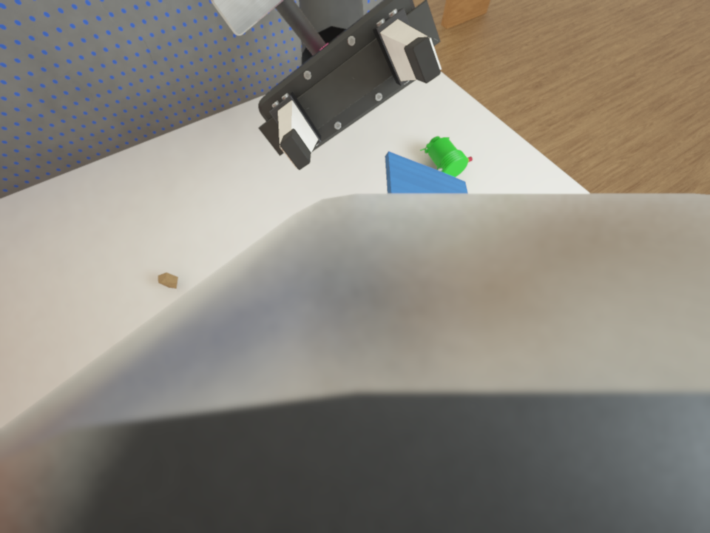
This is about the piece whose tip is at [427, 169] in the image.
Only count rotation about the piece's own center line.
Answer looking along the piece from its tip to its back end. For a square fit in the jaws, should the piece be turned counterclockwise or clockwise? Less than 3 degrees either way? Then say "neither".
clockwise
